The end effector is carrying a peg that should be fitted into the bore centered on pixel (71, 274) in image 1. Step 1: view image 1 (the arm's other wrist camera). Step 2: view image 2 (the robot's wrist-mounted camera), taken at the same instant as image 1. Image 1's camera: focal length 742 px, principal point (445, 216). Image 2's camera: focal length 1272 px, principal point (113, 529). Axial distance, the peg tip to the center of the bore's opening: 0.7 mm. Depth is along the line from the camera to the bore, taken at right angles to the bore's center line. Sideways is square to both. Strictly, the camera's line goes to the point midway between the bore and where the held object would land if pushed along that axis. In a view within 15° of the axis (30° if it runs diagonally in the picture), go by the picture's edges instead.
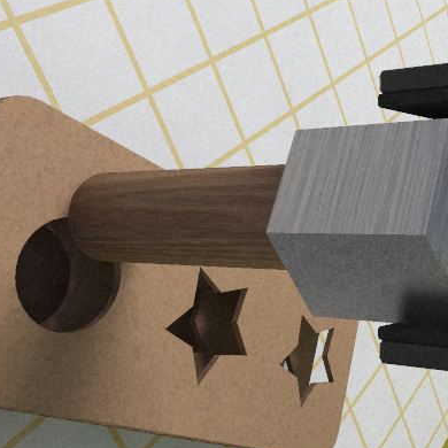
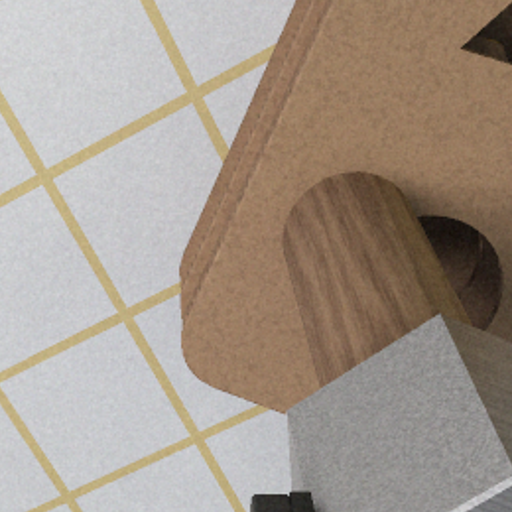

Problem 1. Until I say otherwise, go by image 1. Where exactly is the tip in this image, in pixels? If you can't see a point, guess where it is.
(109, 217)

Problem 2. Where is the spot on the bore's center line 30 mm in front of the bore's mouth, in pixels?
(166, 274)

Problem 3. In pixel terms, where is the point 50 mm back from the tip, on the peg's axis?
(267, 217)

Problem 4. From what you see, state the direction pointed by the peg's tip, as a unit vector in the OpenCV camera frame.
[-0.87, 0.00, 0.50]

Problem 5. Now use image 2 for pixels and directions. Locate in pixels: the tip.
(348, 236)

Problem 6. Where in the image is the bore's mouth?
(421, 293)

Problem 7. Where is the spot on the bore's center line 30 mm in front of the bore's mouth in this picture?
(456, 374)

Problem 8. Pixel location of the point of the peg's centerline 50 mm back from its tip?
(408, 390)

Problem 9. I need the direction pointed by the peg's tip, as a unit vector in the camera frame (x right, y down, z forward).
[0.00, -0.58, 0.82]

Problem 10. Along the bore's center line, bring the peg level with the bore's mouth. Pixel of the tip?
(348, 234)

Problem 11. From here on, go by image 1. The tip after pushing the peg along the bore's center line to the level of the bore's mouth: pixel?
(107, 217)

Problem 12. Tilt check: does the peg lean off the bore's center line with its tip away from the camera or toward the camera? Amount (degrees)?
away, 2 degrees

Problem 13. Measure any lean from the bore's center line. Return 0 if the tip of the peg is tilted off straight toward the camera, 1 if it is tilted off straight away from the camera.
1

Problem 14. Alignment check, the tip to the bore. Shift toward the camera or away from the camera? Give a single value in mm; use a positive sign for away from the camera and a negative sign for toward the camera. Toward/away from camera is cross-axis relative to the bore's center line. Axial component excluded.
-10

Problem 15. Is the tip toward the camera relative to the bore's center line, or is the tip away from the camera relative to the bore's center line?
away

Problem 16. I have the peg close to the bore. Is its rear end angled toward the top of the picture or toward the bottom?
Bottom

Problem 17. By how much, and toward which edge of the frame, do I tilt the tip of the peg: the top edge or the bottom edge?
2° toward the bottom edge

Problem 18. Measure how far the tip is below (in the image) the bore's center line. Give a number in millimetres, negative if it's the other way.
-13

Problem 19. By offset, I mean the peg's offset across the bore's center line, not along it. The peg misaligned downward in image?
No

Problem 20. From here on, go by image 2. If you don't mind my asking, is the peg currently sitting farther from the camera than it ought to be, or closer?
closer

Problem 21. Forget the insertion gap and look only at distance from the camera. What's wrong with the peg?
Too close to the camera.

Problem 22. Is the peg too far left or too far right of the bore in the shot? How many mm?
Left, 7 mm

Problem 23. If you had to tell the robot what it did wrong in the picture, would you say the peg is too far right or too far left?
I'd say it's too far left.
